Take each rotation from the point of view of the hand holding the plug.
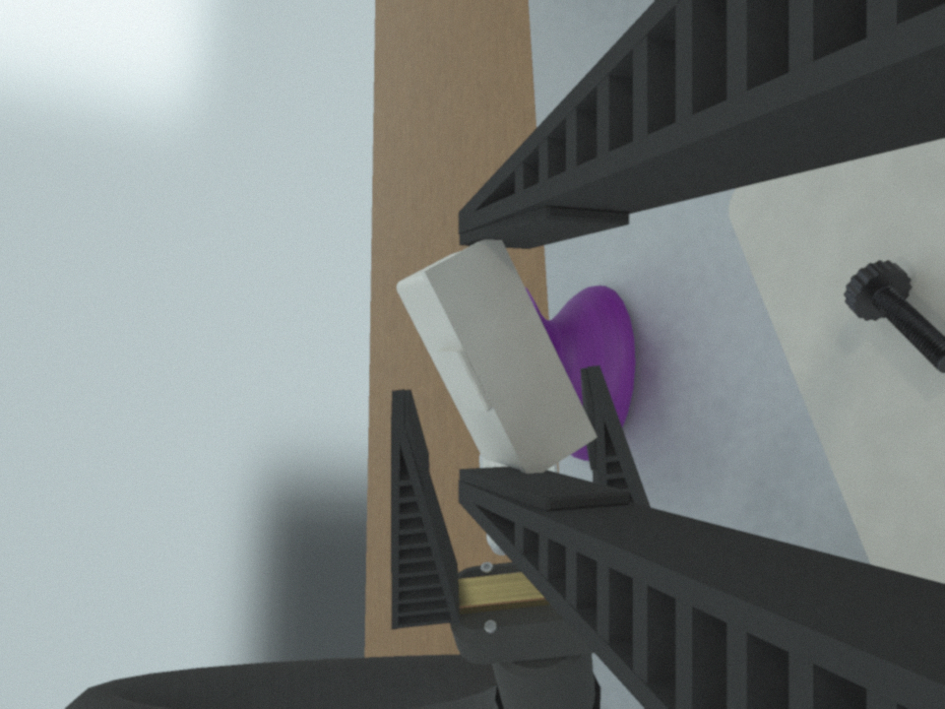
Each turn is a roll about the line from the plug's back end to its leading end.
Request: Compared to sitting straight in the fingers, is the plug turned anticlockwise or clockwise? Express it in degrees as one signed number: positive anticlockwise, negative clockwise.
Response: 28

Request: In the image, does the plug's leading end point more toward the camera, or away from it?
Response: Away

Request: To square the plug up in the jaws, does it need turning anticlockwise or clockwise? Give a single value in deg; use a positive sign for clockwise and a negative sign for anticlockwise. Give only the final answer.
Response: 28
